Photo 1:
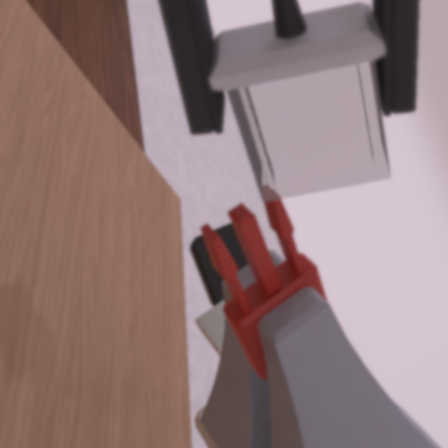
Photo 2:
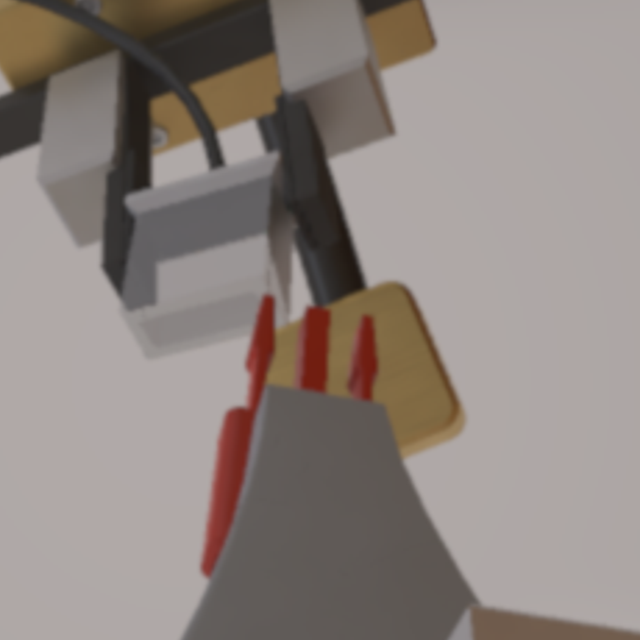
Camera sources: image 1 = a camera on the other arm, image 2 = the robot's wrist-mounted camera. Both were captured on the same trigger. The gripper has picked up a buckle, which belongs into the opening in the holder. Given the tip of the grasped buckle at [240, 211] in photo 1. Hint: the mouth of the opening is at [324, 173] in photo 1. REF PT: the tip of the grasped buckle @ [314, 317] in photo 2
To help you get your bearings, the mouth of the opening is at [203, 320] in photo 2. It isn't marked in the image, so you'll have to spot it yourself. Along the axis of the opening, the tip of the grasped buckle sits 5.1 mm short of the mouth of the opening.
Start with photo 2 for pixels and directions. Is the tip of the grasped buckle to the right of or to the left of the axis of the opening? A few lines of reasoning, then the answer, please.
Tip at [314, 317], opening at [203, 320]
Gap along the axis ≈ 5.1 mm
Pushed straight in, it lands at [315, 291]
Its miss has a component of 109.2 px to the right
Scale that way ≈ 7.46 px/mm
Offset = 109.2 / 7.46 = 14.6 mm
Answer: right

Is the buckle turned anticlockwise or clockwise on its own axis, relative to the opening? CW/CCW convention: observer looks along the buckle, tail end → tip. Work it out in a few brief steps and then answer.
Across its tip, its midline runs from [259, 306] to [369, 329]
Matched to the opening, that would run from [261, 330] to [369, 304]
So it's rolled about 33° clockwise
Answer: clockwise

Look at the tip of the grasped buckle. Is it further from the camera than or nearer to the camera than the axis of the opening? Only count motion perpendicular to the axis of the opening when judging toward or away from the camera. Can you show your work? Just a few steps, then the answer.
Tip at [314, 317], opening at [203, 320]
Gap along the axis ≈ 5.1 mm
Pushed straight in, it lands at [315, 291]
Its miss has a component of 36.6 px nearer to the camera
Scale that way ≈ 5.59 px/mm
Offset = 36.6 / 5.59 = 6.5 mm
Answer: nearer

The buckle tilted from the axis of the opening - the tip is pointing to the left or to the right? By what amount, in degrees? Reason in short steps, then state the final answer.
Tip at [314, 317]
10 mm back along its center line: [311, 370]
If it were straight, that would be at [313, 372]
The difference has a component of 2.2 px to the left
At about 8.12 px/mm, that's 2.2 / 8.12 = 0.3 mm
Its tail end leans asin(0.3 / 10) = 2° that way, so its tip points to the right
Answer: 2° right
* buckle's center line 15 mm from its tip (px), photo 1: [261, 265]
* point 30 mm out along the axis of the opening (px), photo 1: [350, 285]
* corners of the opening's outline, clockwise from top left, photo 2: [138, 321], [255, 290], [269, 320], [154, 349]
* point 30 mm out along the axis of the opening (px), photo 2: [183, 489]
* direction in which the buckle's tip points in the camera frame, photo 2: [0.11, -0.69, 0.72]
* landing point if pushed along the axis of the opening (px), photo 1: [232, 190]
